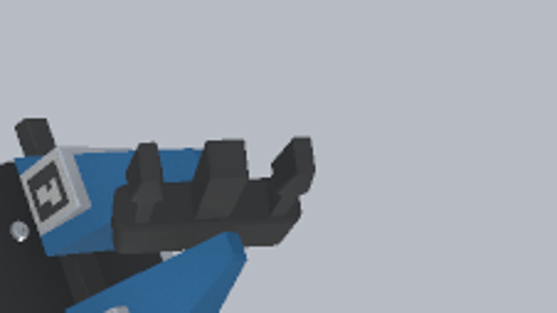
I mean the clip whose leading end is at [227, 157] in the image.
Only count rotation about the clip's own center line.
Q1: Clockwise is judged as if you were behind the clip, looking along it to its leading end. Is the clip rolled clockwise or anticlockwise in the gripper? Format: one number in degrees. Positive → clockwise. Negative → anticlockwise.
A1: -14
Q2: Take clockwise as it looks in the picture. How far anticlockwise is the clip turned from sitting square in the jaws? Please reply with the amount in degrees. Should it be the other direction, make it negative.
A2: -14
